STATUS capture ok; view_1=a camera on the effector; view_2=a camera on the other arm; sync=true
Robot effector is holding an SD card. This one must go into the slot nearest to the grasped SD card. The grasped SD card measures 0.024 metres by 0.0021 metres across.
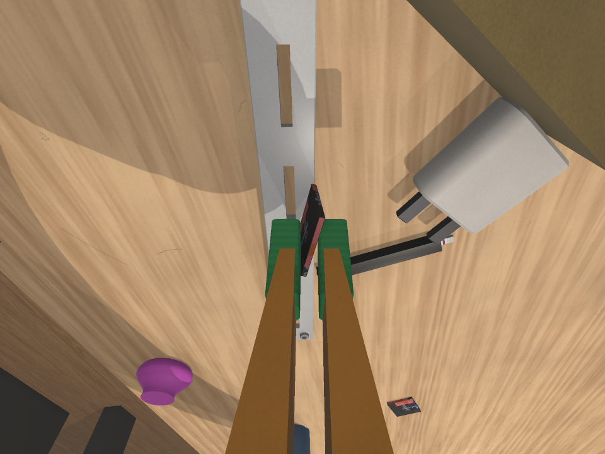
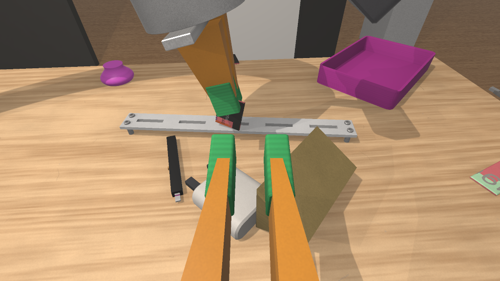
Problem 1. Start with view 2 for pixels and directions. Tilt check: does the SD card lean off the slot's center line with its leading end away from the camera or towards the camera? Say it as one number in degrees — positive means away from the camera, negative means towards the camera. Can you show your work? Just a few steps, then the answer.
Leading end at [227, 125]
10 mm back along its center line: [228, 117]
If it were straight, that would be at [226, 117]
The difference has a component of 0.5 px towards the camera
At about 0.66 px/mm, that's 0.5 / 0.66 = 0.8 mm
Its back end leans asin(0.8 / 10) = 5° that way, so its leading end points away from the camera
Final answer: 5
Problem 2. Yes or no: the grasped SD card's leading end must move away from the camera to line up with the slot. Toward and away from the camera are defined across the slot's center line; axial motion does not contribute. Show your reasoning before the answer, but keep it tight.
View 2: leading end at [227, 125], slot at [235, 123]
View 1: leading end at [306, 209], slot at [290, 194]
Let g be the gap along the axis, d the offset away from view 2's camera, and s the offset to the right in view 2
s ≈ -7.5 mm
In view 2 it looks -1.7 mm out along the axis: 0.79 g + 0.62 d + 0.01 s = -1.7
In view 1 it looks 7.4 mm across the axis (right is positive): -0.97 d - 0.24 s = 7.4
Solving: g = 2.5 mm, d = -5.8 mm
Final answer: yes
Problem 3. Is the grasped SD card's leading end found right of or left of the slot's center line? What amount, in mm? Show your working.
Leading end at [227, 125], slot at [235, 123]
Gap along the axis ≈ 2.4 mm
Pushed straight in, it lands at [227, 127]
Its miss has a component of 7.9 px left
Scale that way ≈ 1.05 px/mm
Offset = 7.9 / 1.05 = 7.5 mm
Final answer: left, 7.5 mm
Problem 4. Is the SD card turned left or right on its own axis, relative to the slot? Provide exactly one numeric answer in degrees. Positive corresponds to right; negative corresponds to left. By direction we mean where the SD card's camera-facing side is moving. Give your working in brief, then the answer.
Across its leading end, its midline runs from [215, 121] to [239, 130]
Matched to the slot, that would run from [214, 123] to [240, 128]
So it's rolled about 16° left
Final answer: -16
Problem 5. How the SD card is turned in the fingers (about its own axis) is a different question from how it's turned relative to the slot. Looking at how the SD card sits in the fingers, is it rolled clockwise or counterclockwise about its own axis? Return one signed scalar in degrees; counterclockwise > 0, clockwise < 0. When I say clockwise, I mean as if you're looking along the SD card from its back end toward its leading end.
-15
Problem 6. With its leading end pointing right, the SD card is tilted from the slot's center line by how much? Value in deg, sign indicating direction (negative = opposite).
-10
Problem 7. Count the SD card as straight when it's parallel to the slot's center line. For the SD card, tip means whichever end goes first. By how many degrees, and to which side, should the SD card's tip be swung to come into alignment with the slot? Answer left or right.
10 degrees, right
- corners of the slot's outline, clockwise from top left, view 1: [283, 166], [294, 166], [295, 218], [286, 219]
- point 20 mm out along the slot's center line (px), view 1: [288, 222]
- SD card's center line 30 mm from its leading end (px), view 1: [311, 245]
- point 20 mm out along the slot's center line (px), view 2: [234, 106]
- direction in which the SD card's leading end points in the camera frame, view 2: [-0.18, 0.69, 0.70]
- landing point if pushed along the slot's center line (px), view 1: [306, 206]
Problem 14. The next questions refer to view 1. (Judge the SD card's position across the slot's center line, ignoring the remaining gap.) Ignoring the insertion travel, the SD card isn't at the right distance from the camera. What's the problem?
It's too far from the camera.
